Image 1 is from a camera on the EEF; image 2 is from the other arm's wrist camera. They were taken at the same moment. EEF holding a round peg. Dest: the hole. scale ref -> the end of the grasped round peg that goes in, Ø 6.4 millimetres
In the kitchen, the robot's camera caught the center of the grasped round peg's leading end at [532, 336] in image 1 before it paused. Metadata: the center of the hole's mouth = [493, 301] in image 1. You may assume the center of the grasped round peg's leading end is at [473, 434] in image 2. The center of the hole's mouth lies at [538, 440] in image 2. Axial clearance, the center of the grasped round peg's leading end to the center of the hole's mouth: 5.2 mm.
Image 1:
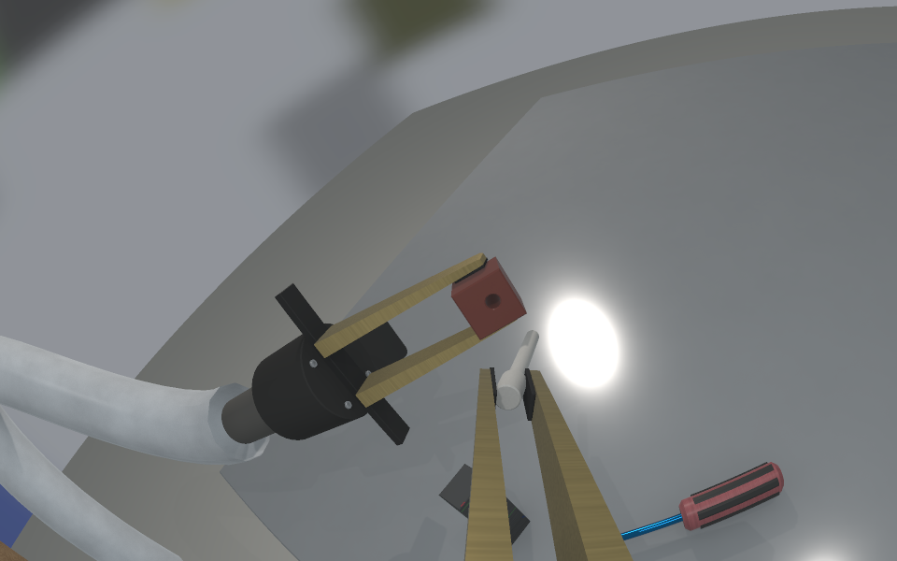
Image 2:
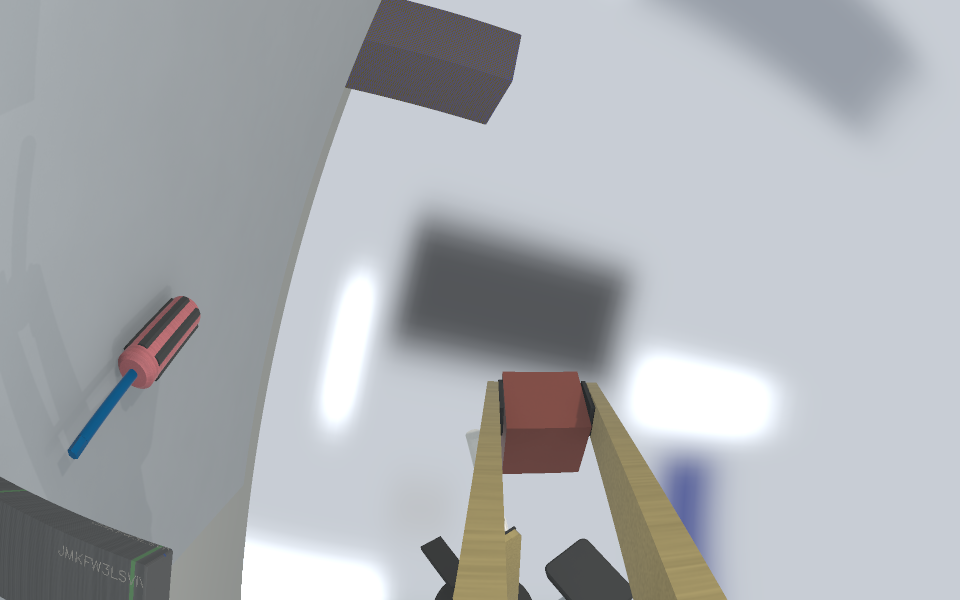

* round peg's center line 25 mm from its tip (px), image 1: [524, 355]
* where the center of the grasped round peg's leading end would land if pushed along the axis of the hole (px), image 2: [474, 425]

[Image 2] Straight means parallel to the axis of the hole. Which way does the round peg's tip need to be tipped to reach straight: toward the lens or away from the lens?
Toward the lens, by 10°.

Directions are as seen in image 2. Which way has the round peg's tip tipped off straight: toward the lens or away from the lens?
Away from the lens, by 10°.
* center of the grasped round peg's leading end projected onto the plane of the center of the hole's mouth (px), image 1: [530, 332]
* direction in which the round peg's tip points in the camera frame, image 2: [-0.18, -0.92, -0.35]
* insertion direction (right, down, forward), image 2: [0.03, -0.84, -0.54]
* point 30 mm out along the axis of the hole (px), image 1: [497, 325]

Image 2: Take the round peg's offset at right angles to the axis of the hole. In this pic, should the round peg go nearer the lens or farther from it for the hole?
Nearer

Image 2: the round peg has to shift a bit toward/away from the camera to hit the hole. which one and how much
toward, 5 mm
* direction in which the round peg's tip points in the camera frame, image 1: [0.31, -0.21, 0.93]

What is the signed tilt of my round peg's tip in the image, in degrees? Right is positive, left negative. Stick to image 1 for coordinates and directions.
14°

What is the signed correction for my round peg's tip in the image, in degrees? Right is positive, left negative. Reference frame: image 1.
-14°
